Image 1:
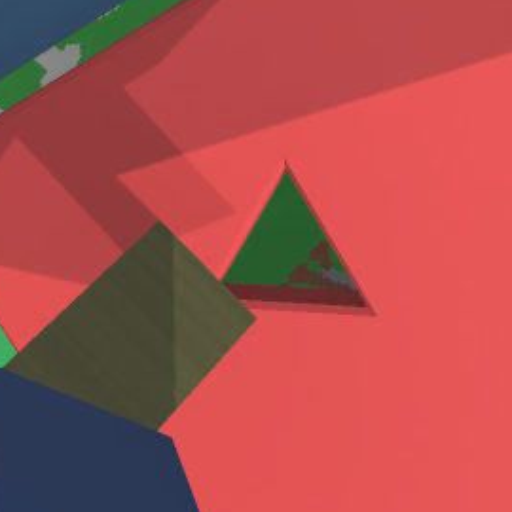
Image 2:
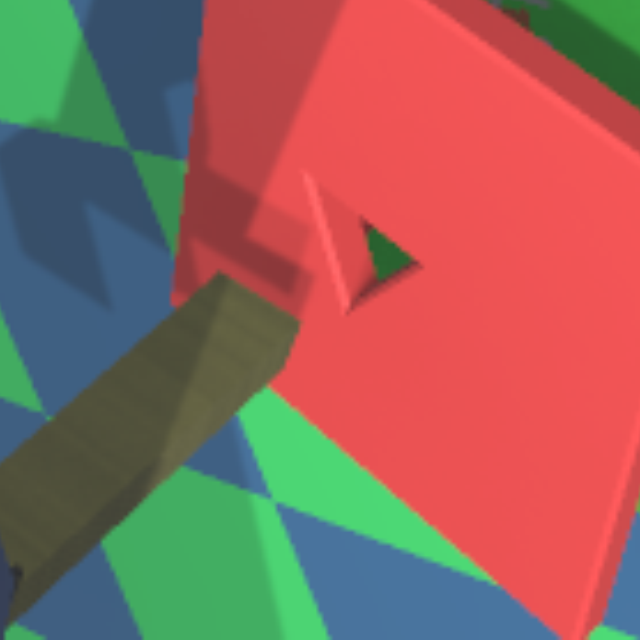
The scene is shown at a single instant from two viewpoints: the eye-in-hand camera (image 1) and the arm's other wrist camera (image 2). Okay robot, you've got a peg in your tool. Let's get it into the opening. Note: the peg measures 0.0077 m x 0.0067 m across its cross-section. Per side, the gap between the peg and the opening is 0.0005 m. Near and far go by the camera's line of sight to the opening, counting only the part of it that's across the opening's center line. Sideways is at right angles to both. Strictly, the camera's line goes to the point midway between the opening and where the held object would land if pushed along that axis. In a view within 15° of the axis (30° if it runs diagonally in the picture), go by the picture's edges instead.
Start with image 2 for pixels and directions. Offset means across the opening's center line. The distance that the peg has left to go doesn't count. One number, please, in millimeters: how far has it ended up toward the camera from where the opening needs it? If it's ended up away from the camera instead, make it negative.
-4.5 mm
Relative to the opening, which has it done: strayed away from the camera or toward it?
away
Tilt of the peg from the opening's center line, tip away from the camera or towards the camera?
Towards
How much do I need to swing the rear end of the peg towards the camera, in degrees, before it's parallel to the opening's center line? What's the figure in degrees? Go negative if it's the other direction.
9
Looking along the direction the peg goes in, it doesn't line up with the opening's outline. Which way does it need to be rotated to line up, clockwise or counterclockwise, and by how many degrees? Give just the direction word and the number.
clockwise 16
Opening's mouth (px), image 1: x=285, y=261
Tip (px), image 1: x=185, y=291
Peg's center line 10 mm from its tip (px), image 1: x=105, y=373
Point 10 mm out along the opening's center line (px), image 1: x=239, y=326
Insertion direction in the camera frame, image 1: [0.37, -0.46, 0.81]
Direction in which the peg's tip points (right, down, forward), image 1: [0.49, -0.51, 0.70]
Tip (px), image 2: x=268, y=320
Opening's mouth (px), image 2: x=356, y=250
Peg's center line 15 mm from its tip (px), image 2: x=69, y=502
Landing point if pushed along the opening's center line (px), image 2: x=325, y=275
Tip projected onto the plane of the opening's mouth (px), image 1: x=209, y=261
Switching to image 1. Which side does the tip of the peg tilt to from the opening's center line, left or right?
Right
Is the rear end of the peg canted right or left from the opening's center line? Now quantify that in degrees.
Left, 8 degrees
